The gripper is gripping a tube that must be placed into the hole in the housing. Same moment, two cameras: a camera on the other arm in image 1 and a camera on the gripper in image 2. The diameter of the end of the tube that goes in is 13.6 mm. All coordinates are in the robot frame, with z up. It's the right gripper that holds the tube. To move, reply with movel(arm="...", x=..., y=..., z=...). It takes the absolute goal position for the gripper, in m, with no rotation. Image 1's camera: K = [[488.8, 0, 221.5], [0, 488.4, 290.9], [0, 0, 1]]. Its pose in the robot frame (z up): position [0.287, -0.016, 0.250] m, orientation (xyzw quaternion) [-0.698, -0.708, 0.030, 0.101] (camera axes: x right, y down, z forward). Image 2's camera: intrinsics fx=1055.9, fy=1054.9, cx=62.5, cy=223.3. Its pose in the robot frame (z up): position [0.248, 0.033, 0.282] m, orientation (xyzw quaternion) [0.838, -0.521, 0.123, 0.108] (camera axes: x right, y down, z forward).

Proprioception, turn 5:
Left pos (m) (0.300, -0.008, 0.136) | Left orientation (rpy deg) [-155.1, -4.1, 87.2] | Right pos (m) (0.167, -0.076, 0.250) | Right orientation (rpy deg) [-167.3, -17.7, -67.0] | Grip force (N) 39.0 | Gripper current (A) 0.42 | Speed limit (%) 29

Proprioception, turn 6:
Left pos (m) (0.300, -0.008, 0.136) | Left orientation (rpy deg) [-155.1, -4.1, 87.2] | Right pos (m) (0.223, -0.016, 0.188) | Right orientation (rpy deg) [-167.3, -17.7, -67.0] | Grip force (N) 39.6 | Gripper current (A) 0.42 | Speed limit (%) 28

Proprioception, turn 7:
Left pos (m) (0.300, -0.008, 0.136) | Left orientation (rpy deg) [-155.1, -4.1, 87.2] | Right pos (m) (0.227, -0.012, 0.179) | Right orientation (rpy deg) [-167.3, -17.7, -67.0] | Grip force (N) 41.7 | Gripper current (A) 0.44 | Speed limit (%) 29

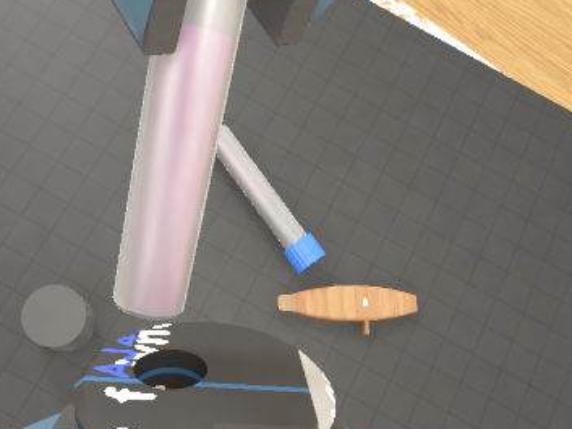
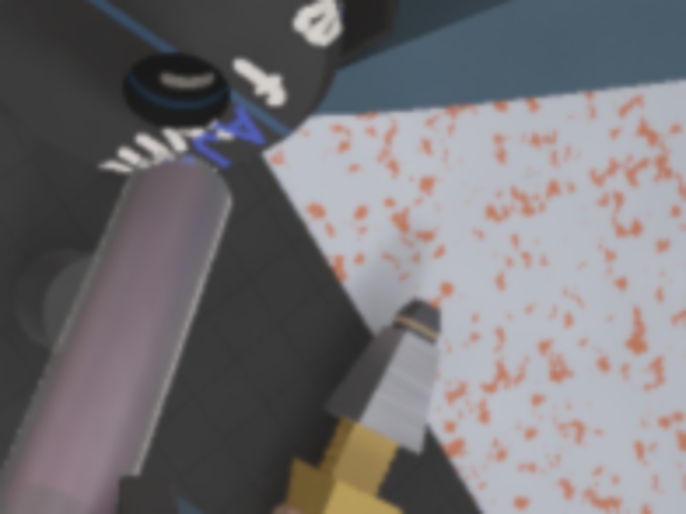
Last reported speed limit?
29%

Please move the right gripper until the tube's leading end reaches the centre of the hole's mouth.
movel(arm="right", x=0.238, y=-0.007, z=0.175)
